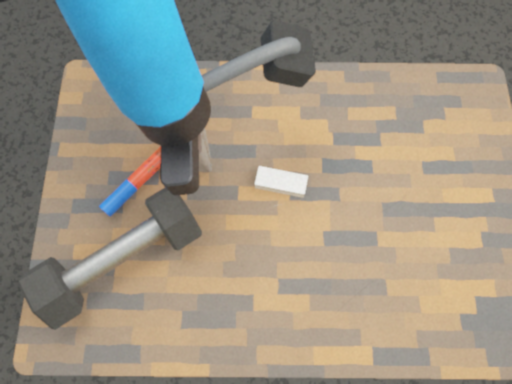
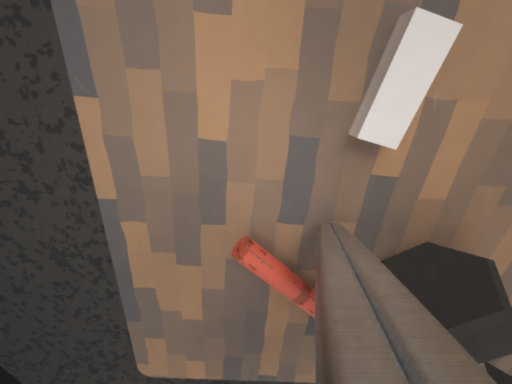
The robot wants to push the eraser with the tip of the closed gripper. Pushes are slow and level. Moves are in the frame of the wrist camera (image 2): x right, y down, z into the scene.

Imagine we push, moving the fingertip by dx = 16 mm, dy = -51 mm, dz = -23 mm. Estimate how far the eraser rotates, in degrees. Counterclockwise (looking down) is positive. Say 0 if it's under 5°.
0
